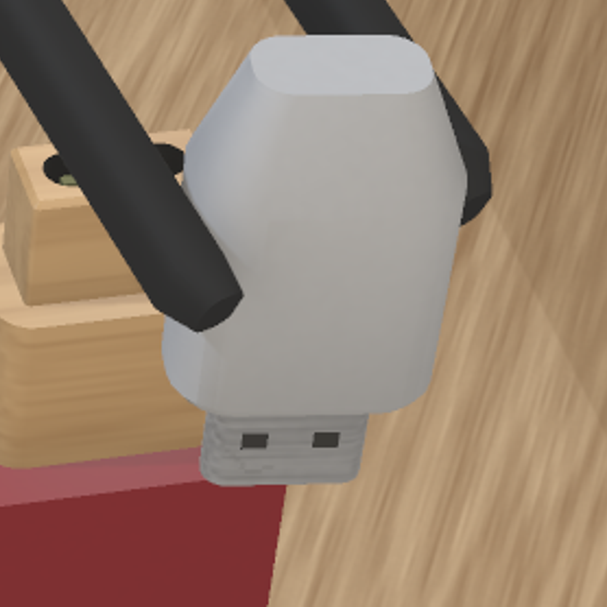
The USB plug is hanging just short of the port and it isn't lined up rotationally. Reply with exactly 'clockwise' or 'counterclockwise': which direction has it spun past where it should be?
clockwise
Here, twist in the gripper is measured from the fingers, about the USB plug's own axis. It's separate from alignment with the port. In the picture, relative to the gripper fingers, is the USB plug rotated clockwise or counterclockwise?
It's rotated clockwise.
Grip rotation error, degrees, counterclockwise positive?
-28°
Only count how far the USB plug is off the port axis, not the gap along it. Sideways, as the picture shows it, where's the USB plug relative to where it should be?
Too far right
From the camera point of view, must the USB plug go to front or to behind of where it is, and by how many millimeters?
To behind, 32.6 mm
